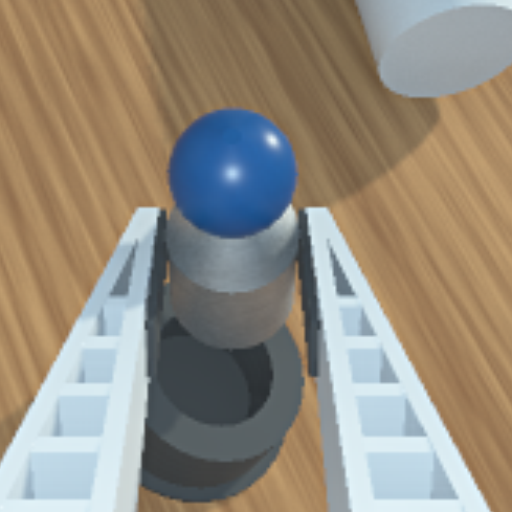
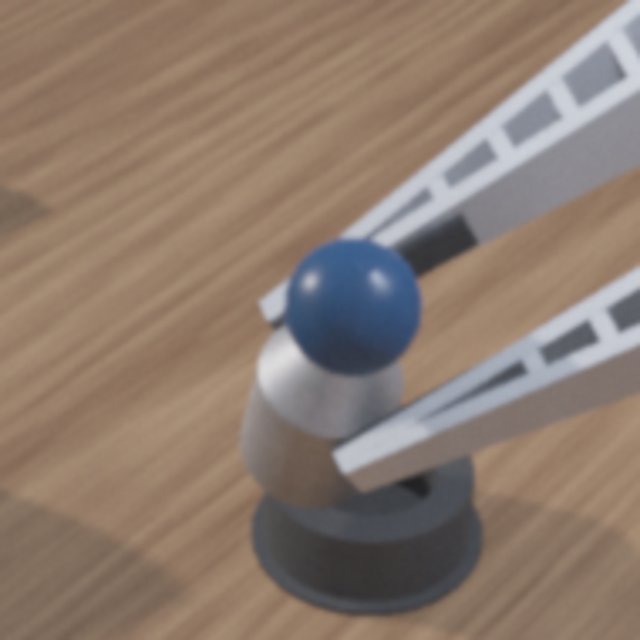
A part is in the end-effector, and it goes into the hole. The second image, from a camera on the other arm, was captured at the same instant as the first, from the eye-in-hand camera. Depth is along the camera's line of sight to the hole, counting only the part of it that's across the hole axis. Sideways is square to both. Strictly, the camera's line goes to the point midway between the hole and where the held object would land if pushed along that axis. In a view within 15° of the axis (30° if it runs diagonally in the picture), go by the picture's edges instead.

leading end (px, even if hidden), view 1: (232, 293)
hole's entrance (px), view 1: (213, 364)
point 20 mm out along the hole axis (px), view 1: (258, 307)
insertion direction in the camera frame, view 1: [-0.33, 0.59, 0.73]
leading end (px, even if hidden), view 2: (308, 450)
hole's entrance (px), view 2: (369, 469)
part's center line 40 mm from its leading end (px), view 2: (361, 281)
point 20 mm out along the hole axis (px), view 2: (373, 359)
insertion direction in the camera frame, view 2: [-0.05, 0.73, 0.69]
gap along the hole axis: 6.4 mm
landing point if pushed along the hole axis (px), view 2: (308, 483)
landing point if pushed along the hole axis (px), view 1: (219, 311)
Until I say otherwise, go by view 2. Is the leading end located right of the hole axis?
no
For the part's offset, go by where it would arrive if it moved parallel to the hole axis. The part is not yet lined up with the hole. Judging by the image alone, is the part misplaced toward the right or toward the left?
Toward the left
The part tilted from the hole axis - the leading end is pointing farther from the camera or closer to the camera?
farther
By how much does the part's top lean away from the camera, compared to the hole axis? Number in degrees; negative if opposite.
-17
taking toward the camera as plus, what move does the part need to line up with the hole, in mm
-3.5 mm
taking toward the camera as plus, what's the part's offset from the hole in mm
+3.5 mm
